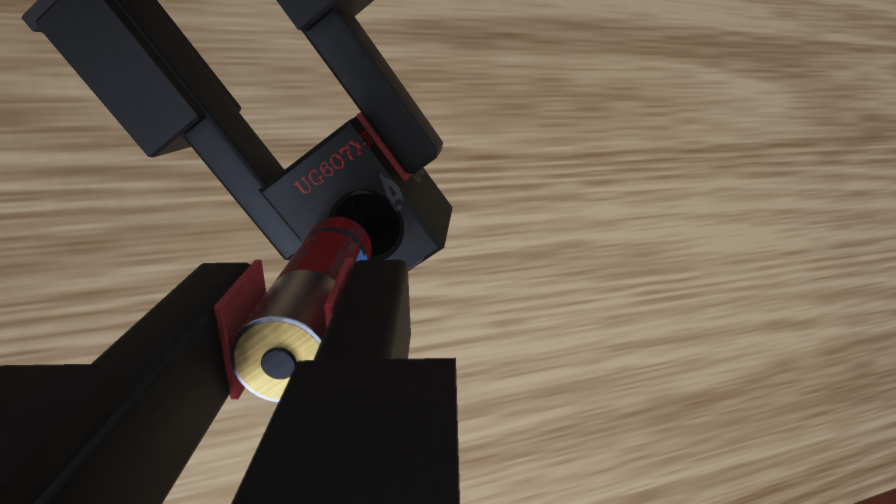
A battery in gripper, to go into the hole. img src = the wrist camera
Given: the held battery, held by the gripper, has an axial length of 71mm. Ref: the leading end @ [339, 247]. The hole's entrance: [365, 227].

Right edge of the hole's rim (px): [399, 227]
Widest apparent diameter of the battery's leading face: 65 px
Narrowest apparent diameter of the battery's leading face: 59 px
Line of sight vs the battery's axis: 23 degrees
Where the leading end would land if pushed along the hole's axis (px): [341, 244]
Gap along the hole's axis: 2.5 mm
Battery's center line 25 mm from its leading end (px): [323, 277]
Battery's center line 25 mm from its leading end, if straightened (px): [318, 276]
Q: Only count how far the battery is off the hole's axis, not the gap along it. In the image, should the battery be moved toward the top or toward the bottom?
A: Top
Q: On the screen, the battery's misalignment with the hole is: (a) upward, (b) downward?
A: (b) downward
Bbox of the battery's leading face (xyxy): [307, 216, 371, 276]
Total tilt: 4 degrees
